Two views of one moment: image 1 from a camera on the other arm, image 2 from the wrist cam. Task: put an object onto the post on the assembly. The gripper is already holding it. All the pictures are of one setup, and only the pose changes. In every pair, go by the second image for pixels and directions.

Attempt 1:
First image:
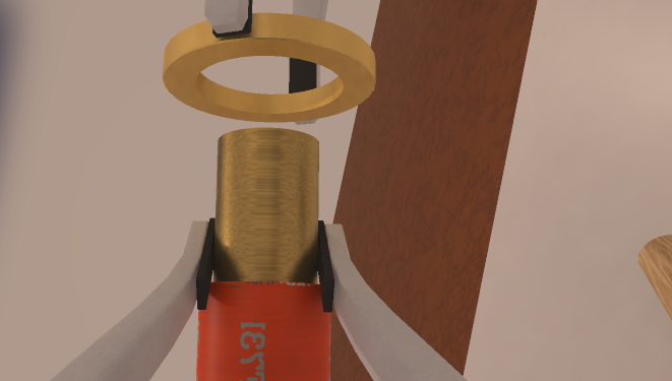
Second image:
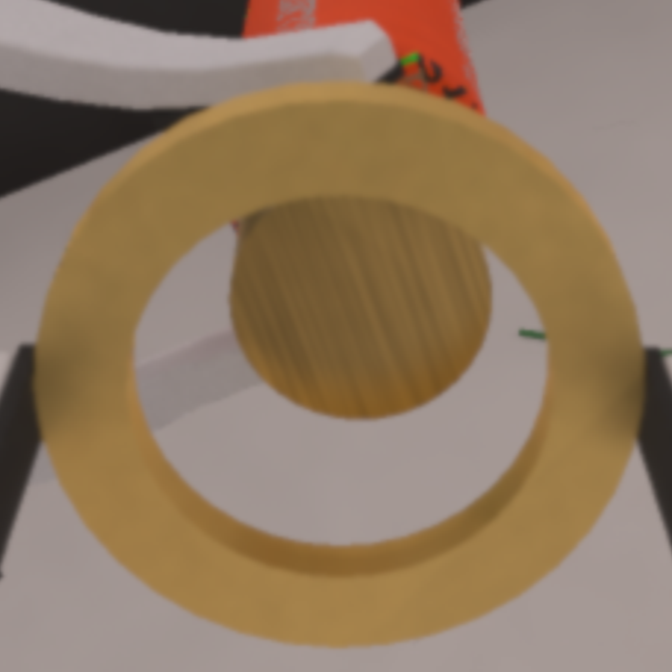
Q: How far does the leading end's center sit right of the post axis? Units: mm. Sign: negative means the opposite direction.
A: -2
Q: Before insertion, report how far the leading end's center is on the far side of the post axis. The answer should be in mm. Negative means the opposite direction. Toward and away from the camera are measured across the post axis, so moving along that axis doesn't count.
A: 0
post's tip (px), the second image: [361, 303]
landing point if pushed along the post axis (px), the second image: [341, 307]

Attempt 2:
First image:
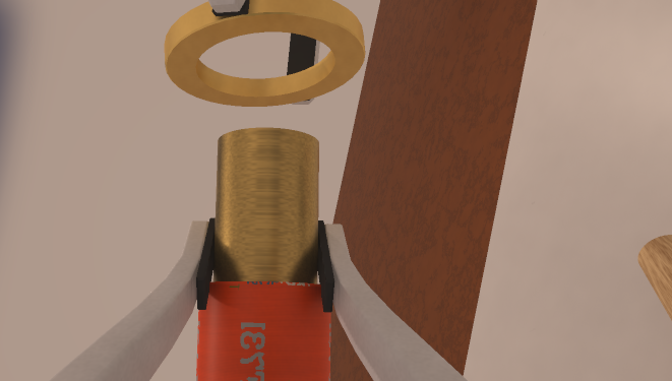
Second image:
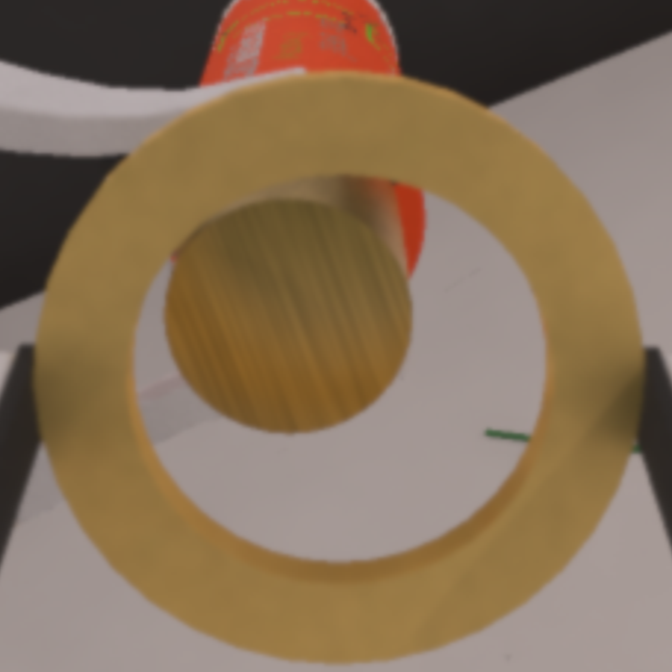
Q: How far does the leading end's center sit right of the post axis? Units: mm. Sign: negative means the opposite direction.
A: 5
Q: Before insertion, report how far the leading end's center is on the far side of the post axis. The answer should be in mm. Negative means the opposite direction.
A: -3
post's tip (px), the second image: [288, 319]
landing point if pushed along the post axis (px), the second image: [339, 291]
